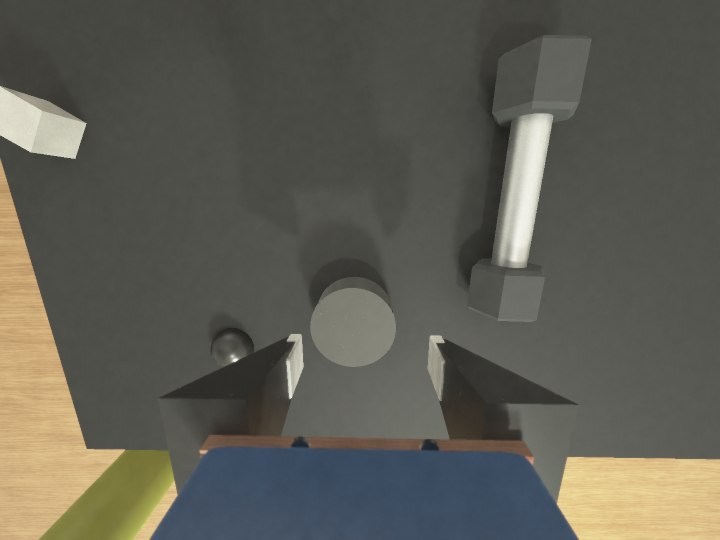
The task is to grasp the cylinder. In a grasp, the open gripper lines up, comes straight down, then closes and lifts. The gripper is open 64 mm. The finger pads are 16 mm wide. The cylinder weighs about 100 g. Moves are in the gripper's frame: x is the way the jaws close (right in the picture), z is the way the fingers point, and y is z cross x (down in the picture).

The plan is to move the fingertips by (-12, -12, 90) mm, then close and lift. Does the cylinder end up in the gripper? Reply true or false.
false

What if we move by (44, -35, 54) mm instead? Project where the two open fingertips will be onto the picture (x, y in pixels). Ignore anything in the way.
(383, 262) and (479, 263)

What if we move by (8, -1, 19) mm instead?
(324, 332) and (435, 333)

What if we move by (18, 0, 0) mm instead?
(338, 351) and (464, 352)

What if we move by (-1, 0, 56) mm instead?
(318, 309) and (408, 310)
